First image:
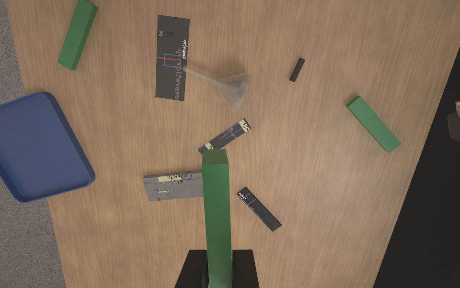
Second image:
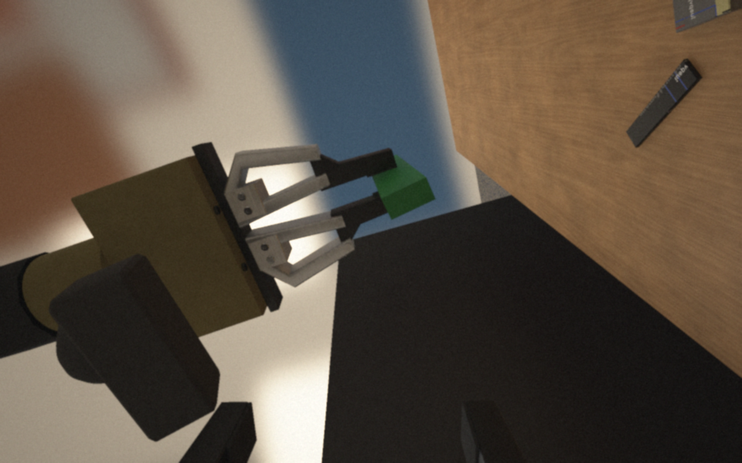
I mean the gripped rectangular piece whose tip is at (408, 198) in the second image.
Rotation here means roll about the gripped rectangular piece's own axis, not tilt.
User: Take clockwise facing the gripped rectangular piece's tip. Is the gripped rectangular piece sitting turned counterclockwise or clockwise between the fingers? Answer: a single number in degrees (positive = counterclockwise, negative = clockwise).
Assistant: 6.9

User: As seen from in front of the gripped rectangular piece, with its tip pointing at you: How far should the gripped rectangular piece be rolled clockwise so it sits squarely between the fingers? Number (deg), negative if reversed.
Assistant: 6.9

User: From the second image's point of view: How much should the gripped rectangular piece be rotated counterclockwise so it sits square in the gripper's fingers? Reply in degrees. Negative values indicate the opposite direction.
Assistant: -6.9
